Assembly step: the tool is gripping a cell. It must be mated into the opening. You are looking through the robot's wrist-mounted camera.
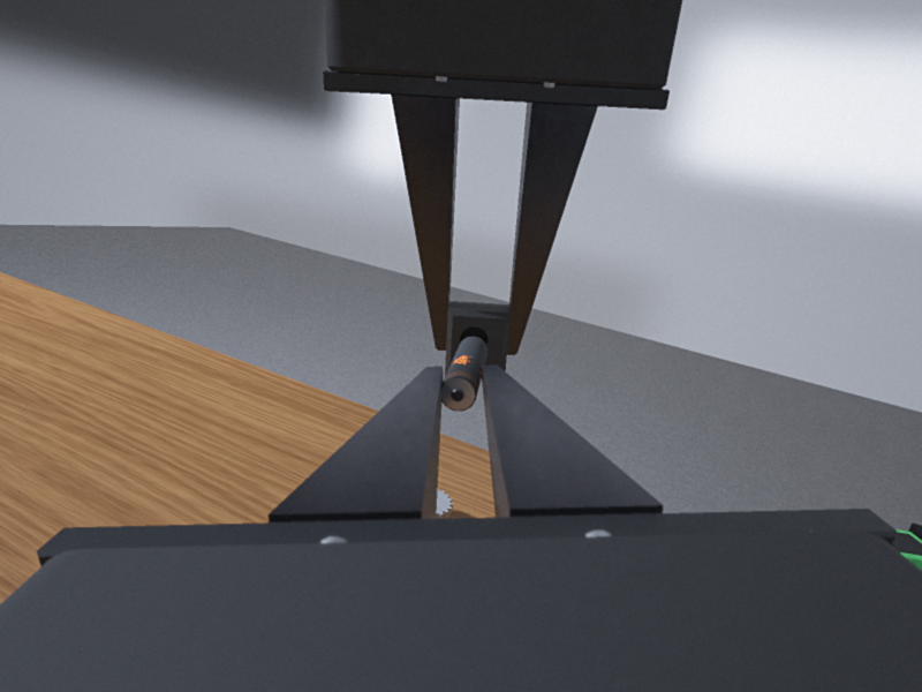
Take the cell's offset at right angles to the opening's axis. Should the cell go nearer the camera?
No

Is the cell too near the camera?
Yes

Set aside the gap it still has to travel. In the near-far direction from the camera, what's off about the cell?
It's too near the camera.

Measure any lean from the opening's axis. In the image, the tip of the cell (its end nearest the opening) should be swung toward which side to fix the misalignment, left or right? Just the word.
left
